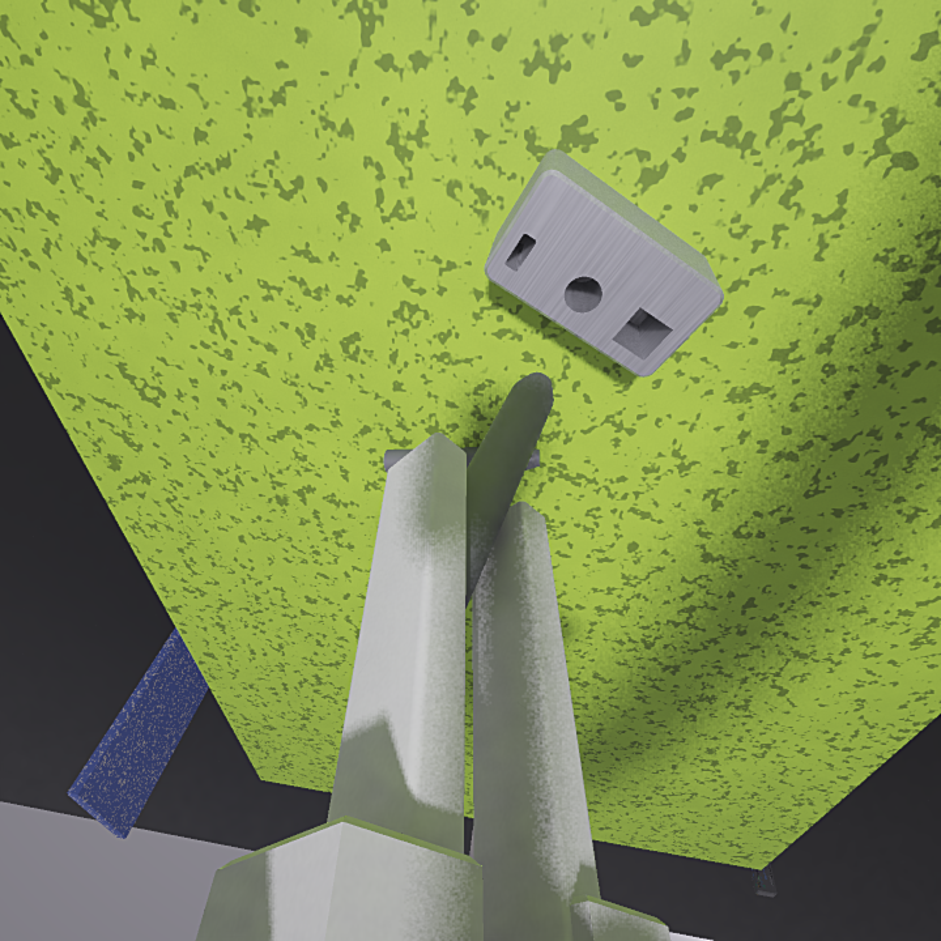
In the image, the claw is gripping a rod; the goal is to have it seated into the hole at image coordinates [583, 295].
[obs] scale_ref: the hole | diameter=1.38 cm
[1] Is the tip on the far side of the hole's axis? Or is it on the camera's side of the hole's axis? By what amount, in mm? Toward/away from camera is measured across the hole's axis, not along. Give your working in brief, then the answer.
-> Tip at [538, 384], hole at [583, 295]
Gap along the axis ≈ 51.3 mm
Pushed straight in, it lands at [546, 315]
Its miss has a component of 20.5 px away from the camera
Scale that way ≈ 2.55 px/mm
Offset = 20.5 / 2.55 = 8.0 mm
Final answer: 8.0 mm to the far side
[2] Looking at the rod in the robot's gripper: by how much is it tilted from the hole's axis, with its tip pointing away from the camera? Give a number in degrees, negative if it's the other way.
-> 1
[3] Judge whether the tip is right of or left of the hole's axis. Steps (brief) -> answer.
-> Tip at [538, 384], hole at [583, 295]
Gap along the axis ≈ 51.3 mm
Pushed straight in, it lands at [546, 315]
Its miss has a component of 35.8 px left
Scale that way ≈ 2.7 px/mm
Offset = 35.8 / 2.7 = 13.3 mm
Final answer: Left
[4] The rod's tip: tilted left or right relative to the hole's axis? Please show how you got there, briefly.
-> Tip at [538, 384]
50 mm back along its center line: [489, 484]
If it were straight, that would be at [526, 491]
The difference has a component of 37.0 px left
At about 4.11 px/mm, that's 37.0 / 4.11 = 9.0 mm
Its tail end leans asin(9.0 / 50) = 10° that way, so its tip points right
Final answer: Right
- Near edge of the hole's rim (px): [584, 276]
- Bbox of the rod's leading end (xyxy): [524, 372, 552, 397]
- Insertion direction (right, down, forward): [0.15, -0.63, 0.76]
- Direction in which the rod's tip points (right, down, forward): [0.33, -0.59, 0.74]
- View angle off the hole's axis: 22°
